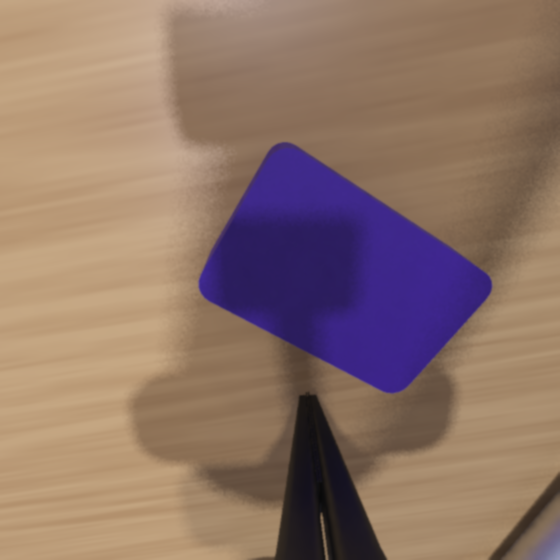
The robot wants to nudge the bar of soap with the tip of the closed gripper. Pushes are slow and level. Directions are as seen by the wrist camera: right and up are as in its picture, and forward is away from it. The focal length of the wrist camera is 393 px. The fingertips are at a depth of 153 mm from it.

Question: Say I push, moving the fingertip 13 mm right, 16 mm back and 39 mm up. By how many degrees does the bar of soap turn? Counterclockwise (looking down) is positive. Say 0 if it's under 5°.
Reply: 15

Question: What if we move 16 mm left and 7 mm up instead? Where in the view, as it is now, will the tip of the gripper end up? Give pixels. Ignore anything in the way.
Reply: (265, 389)

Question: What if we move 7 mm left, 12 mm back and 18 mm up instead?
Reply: (290, 366)

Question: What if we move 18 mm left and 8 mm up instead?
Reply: (262, 385)

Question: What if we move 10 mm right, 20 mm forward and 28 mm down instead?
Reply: (326, 455)
